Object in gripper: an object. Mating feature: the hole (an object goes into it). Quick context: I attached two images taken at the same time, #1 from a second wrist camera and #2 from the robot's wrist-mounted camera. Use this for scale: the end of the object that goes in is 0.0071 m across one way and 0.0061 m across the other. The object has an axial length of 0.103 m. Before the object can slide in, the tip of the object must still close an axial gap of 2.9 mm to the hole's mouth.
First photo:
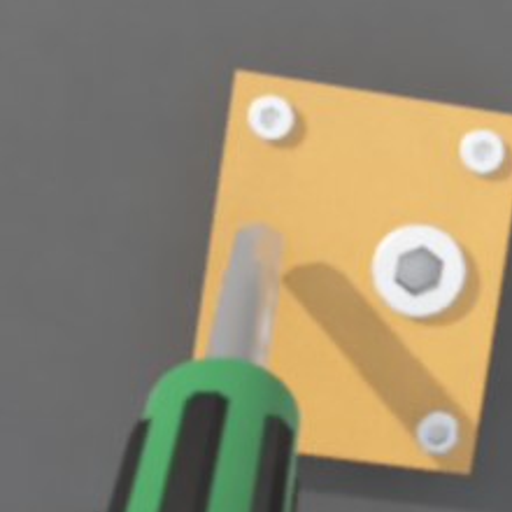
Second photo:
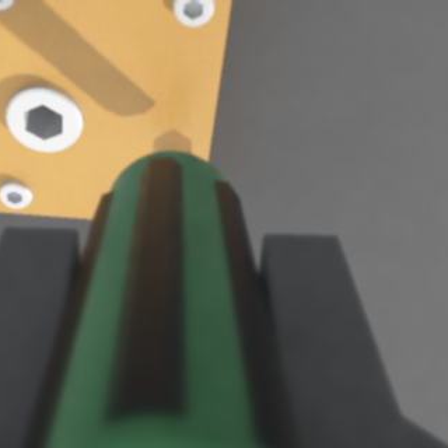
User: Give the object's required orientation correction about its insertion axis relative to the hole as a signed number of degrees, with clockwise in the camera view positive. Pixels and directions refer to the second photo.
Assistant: 4°
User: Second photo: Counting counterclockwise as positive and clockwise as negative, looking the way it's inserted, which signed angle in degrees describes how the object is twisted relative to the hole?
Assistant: 4°
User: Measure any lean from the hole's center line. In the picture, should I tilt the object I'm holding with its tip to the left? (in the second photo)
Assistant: Yes
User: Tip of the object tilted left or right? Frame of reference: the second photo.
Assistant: Right
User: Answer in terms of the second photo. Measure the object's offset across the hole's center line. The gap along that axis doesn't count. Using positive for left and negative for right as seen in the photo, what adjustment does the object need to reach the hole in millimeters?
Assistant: +21.6 mm
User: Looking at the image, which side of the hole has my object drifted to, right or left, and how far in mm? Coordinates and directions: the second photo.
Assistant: Right, 21.6 mm
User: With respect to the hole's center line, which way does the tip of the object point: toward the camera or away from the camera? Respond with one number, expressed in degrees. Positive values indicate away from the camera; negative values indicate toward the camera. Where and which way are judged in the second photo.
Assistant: 25
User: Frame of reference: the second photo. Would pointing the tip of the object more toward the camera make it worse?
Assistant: No
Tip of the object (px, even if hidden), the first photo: (259, 241)
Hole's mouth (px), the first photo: (419, 271)
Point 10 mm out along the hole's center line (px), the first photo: (423, 281)
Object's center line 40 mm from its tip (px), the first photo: (219, 437)
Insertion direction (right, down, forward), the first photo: [-0.12, -0.09, 0.99]
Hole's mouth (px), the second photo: (43, 122)
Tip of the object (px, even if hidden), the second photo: (172, 149)
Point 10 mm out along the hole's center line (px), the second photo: (35, 161)
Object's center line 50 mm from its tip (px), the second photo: (169, 252)
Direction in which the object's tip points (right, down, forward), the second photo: [0.02, -0.42, 0.91]
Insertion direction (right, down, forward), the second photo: [0.03, -0.77, 0.64]
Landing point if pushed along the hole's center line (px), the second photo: (172, 138)
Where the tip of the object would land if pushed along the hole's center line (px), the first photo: (260, 239)
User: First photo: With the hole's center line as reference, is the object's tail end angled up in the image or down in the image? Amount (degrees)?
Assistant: Down, 25°
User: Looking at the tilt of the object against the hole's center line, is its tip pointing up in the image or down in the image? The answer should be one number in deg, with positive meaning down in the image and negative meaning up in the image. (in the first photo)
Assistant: -25
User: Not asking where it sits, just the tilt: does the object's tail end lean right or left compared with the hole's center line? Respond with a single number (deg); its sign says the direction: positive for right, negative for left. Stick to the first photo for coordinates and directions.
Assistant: -3
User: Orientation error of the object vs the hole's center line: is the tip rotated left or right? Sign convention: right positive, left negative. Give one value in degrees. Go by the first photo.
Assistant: 3
